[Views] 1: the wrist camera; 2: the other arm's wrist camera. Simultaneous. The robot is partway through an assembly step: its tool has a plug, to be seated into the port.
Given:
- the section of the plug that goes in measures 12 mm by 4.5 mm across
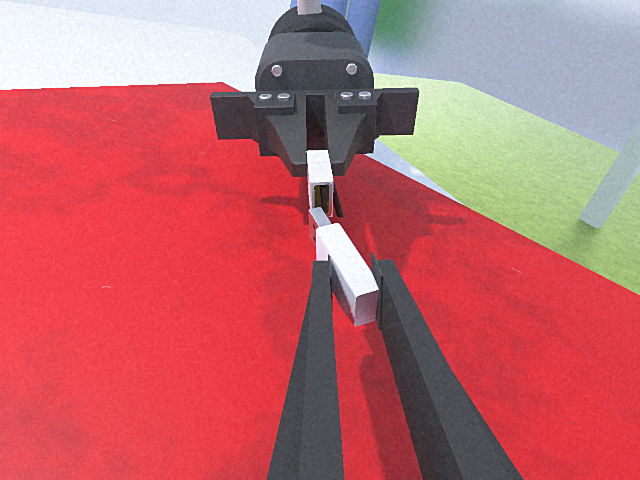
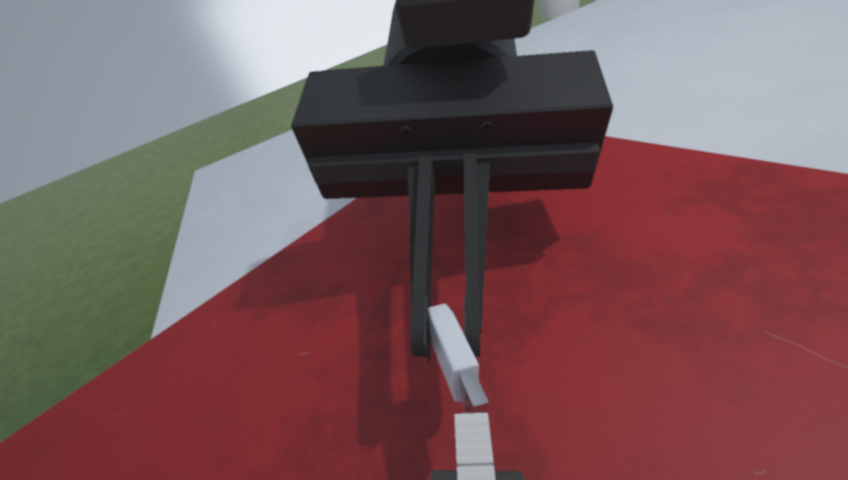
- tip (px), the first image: (314, 221)
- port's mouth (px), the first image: (321, 200)
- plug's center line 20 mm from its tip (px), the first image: (336, 258)
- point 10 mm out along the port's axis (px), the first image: (324, 216)
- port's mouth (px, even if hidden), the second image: (471, 430)
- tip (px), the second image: (481, 417)
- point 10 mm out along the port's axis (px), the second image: (469, 398)
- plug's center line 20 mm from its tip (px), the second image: (458, 364)
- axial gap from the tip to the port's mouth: 0.0067 m
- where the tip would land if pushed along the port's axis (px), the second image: (483, 440)
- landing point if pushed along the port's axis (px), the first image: (313, 210)
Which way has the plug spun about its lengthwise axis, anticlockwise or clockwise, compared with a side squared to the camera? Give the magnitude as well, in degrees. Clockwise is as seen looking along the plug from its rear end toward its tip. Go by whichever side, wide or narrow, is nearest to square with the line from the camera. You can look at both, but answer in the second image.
anticlockwise, 14°
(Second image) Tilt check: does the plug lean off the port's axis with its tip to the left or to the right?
right
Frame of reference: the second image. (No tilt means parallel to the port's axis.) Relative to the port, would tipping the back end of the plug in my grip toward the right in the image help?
Yes
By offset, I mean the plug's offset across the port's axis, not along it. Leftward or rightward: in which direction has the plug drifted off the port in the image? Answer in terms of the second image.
Rightward
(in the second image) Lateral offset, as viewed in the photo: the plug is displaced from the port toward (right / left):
Right
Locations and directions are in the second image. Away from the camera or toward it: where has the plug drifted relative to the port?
Away from it
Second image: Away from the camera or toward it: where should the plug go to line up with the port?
Toward it
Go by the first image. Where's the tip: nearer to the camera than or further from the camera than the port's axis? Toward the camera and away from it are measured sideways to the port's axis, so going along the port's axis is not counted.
further
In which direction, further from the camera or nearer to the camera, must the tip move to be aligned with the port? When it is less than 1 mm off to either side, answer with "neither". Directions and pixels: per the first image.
nearer
